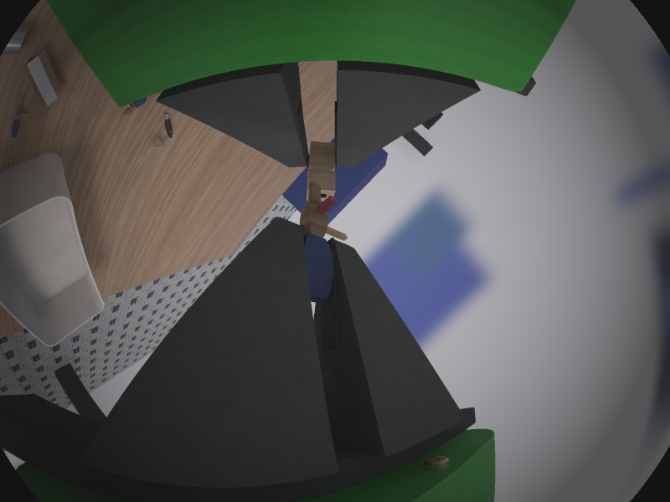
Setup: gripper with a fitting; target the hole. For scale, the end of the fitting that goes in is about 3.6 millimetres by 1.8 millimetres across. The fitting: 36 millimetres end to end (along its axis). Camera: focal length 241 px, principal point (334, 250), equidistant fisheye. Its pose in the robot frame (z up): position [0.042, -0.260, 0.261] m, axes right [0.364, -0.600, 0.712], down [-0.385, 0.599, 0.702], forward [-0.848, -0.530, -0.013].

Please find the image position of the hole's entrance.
(320, 195)

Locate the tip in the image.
(314, 185)

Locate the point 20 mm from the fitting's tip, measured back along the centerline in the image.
(313, 239)

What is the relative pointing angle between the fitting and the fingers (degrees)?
0 deg

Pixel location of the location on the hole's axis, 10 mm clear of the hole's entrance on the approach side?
(319, 221)

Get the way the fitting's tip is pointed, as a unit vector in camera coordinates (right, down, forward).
[-0.04, -0.84, 0.54]

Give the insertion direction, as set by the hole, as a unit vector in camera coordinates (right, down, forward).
[-0.01, -0.95, 0.32]

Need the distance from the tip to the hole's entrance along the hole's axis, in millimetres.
2.8 mm

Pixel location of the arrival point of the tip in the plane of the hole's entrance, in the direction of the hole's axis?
(315, 177)

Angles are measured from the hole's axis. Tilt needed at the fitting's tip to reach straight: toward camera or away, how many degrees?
Toward, 14°

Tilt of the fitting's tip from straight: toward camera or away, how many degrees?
Away, 14°

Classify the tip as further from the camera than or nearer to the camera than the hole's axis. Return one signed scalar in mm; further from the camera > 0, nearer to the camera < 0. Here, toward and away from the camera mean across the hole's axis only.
-10.2

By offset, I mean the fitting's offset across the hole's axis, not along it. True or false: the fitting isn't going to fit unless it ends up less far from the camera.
False

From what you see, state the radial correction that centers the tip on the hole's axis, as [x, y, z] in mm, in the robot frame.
[-9.2, -3.8, 3.0]

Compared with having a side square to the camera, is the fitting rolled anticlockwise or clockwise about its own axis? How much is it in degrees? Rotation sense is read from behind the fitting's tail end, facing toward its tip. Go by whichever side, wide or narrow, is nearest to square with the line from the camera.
Unclear from this view: probably between 44 deg clockwise and 5 deg clockwise. A closer look or another angle would help.

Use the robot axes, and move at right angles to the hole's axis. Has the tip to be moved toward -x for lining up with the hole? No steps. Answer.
Yes

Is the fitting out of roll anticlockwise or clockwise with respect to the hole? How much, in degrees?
Unclear from this view: probably between 44 deg clockwise and 5 deg clockwise. I'd look again from closer, or from another side.

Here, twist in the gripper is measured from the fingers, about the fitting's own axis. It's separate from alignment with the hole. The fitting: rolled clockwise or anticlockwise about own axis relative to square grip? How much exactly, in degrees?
Hard to tell from this view: somewhere between 22 deg clockwise and 17 deg anticlockwise. I'd look again from closer, or from another side.

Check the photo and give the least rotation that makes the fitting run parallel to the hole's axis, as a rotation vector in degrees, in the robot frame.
[3, -9, 10]

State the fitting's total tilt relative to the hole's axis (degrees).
14 deg
